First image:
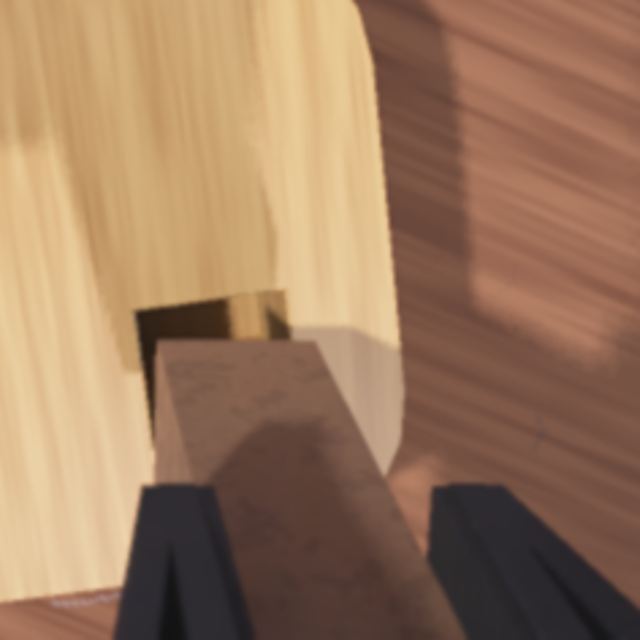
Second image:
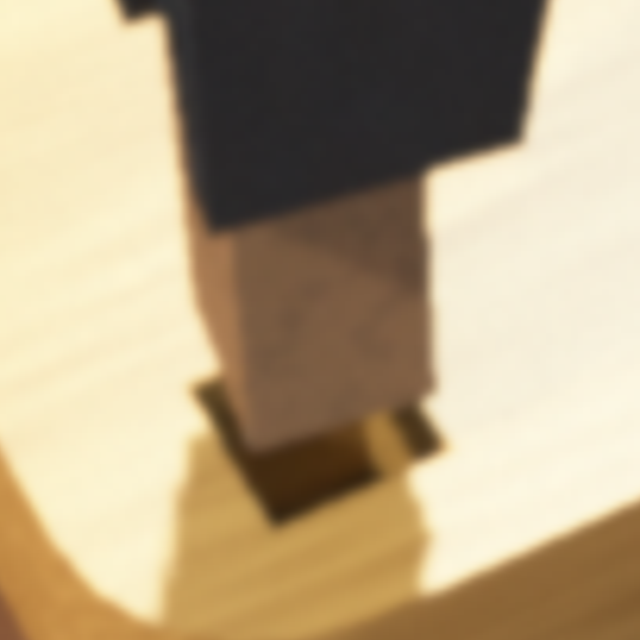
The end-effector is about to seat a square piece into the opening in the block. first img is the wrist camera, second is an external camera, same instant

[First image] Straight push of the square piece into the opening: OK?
No. Twist the square piece 8.5 deg counterclockwise, as seen from its tail end. Then push it straight in.
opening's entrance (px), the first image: (218, 370)
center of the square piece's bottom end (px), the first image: (233, 413)
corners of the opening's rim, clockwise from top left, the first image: (135, 311), (285, 290), (300, 427), (153, 448)
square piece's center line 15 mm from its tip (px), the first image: (279, 552)
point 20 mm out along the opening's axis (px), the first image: (276, 541)
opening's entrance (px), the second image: (318, 417)
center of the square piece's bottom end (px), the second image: (314, 349)
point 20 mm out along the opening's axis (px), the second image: (299, 184)
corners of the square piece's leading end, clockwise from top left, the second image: (191, 302), (375, 248), (438, 395), (251, 452)
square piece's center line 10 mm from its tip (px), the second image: (304, 231)
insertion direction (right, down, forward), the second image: [0.02, 0.60, 0.80]
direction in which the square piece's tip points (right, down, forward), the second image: [0.02, 0.60, 0.80]
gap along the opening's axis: 6 mm
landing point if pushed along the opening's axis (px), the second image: (319, 417)
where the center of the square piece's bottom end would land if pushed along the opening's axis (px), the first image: (218, 369)
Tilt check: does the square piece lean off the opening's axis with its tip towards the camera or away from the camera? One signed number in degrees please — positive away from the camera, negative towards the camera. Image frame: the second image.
0.0
